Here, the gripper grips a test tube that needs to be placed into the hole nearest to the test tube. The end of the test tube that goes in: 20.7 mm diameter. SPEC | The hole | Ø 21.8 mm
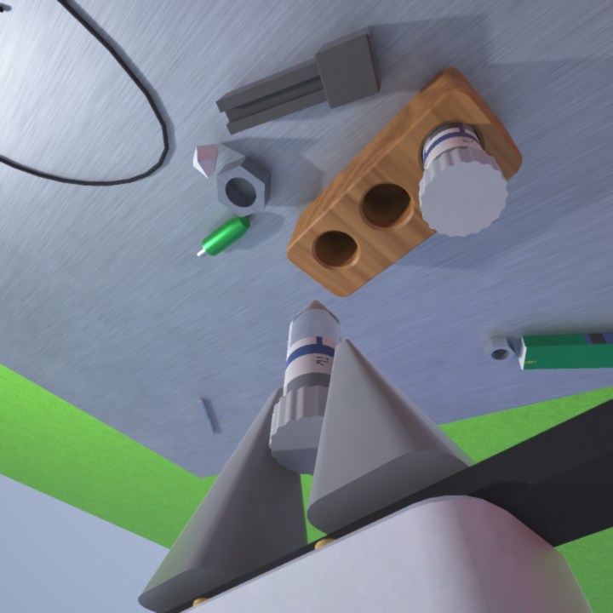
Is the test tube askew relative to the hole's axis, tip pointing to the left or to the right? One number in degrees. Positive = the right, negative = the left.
-8
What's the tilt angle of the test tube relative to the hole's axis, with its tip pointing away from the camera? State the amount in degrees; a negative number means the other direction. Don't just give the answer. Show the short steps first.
If it were straight, the test tube would be seen about 44° from end-on
It's seen about 33° from end-on
Its back end leans 44 - 33 = 11° nearer to the camera, so its tip points further from the camera
So: 11
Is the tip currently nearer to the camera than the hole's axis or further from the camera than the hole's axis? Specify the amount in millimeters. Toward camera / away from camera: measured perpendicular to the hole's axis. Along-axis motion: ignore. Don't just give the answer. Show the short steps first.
Tip at (315, 305), hole at (335, 251)
Gap along the axis ≈ 37.5 mm
Pushed straight in, it lands at (327, 255)
Its miss has a component of 6.0 px further from the camera
Scale that way ≈ 1.64 px/mm
Offset = 6.0 / 1.64 = 3.7 mm
So: further, 3.7 mm
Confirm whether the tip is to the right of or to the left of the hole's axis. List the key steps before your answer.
Tip at (315, 305), hole at (335, 251)
Gap along the axis ≈ 37.5 mm
Pushed straight in, it lands at (327, 255)
Its miss has a component of 7.4 px to the left
Scale that way ≈ 1.99 px/mm
Offset = 7.4 / 1.99 = 3.7 mm
So: left
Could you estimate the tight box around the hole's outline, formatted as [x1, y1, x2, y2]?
[314, 232, 357, 268]
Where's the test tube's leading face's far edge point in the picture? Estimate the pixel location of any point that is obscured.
(314, 310)
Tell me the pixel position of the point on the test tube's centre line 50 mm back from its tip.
(315, 388)
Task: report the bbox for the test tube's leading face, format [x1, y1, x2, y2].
[309, 300, 321, 310]
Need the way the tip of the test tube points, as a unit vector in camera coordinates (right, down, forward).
[0.02, -0.54, 0.84]
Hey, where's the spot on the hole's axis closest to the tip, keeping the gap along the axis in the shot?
(325, 301)
